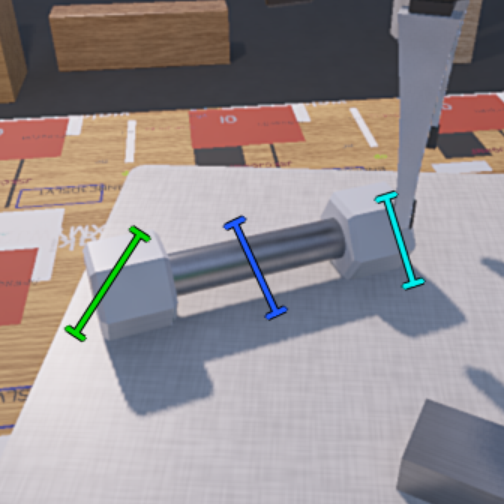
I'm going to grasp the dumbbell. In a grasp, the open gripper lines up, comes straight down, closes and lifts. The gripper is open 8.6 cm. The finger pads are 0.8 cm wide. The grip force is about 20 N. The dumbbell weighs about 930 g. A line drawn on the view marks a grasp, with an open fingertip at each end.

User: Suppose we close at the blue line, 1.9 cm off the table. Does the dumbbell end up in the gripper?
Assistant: Yes.
